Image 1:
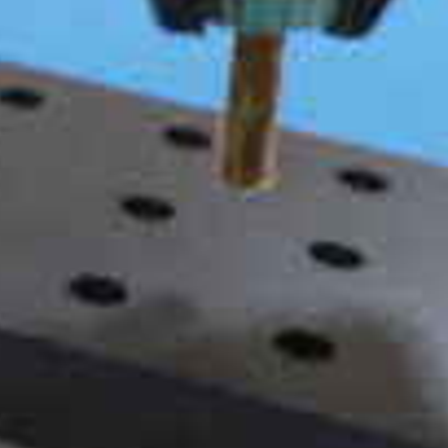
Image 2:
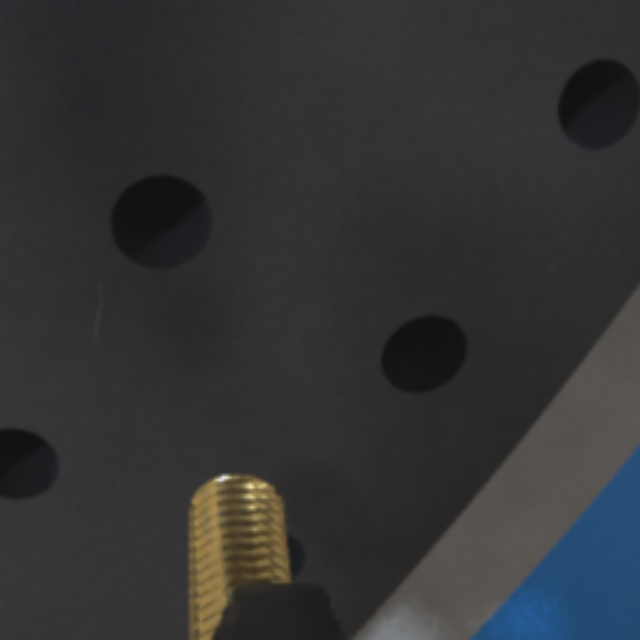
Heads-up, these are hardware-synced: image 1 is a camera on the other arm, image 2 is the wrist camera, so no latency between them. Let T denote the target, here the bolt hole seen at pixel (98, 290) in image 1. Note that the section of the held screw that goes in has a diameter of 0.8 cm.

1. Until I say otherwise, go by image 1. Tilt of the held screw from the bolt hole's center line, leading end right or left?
Right
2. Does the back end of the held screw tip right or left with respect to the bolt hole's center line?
Left
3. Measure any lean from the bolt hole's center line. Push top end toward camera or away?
toward
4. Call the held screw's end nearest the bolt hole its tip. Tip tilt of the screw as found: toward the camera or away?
As found, the tip is tilted 3° toward the camera.
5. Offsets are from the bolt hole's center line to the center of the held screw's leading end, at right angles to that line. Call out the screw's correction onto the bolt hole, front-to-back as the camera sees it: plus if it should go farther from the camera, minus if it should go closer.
-13.1 mm
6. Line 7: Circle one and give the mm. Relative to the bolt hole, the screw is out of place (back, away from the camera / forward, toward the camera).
Back, away from the camera, 13.1 mm
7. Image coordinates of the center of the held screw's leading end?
(242, 184)
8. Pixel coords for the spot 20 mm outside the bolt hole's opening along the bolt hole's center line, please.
(122, 162)
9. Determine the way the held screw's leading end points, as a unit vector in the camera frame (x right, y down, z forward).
[0.00, 0.86, 0.52]
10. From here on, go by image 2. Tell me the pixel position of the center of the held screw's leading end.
(236, 505)
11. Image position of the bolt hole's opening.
(265, 561)
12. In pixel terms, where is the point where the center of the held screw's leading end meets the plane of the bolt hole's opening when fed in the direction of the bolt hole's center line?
(216, 413)
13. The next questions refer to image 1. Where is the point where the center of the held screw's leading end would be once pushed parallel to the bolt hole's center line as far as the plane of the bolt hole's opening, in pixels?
(220, 272)
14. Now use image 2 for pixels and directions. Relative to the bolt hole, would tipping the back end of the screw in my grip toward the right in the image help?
Yes
